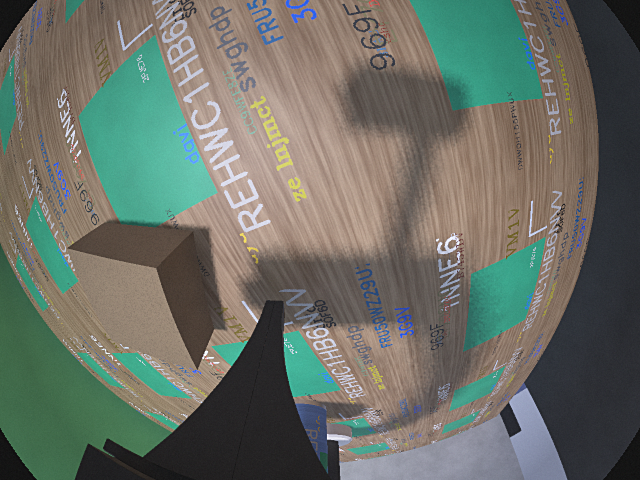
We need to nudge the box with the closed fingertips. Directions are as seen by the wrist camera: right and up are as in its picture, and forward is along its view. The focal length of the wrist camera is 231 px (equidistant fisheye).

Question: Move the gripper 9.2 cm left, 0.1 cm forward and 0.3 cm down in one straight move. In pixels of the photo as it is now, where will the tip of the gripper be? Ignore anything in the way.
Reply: [153, 299]

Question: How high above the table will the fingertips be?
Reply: 0.7 cm

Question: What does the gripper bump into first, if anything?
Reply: The box
